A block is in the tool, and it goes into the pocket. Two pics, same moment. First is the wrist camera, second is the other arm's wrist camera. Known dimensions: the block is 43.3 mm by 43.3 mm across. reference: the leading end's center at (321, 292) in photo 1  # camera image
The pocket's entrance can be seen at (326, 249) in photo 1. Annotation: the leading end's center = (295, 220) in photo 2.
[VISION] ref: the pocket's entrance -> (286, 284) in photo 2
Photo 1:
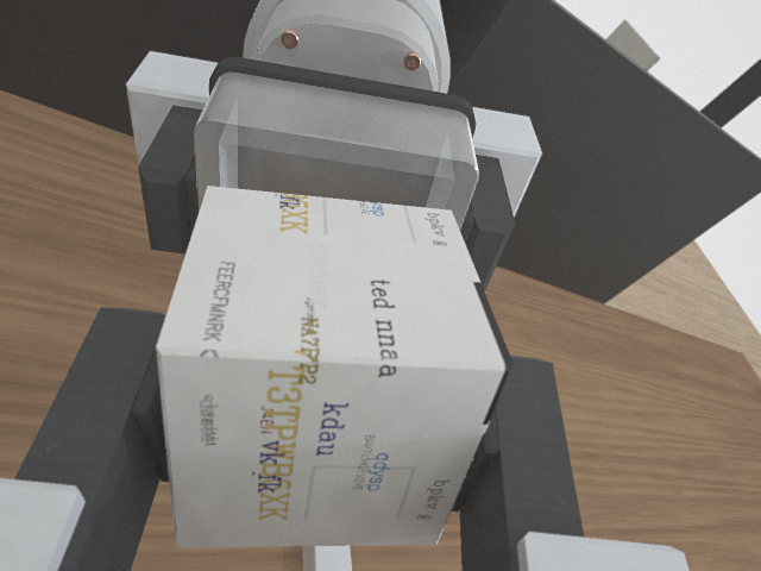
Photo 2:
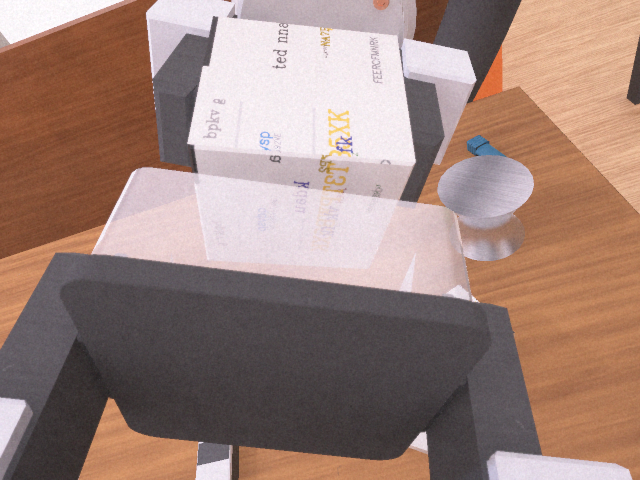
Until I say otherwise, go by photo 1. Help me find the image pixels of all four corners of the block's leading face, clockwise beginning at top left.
(211, 187), (447, 211), (403, 371), (214, 362)
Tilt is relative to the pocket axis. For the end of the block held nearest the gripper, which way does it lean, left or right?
right
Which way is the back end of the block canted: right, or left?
It's canted right.
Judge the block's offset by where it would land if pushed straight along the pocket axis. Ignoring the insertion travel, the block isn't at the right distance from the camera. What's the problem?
It's too close to the camera.
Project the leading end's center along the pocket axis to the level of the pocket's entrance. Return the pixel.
(327, 240)
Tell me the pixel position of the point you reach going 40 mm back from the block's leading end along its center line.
(326, 463)
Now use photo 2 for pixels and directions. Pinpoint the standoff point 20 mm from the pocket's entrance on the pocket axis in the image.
(296, 216)
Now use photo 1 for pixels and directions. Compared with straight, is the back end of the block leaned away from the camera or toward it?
Toward the camera
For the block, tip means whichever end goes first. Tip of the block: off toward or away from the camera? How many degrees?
Away, 8.9°
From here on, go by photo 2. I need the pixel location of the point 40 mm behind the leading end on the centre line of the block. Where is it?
(299, 99)
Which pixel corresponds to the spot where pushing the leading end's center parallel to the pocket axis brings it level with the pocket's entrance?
(288, 276)
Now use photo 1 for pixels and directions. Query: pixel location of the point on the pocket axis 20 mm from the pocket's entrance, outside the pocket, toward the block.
(319, 316)
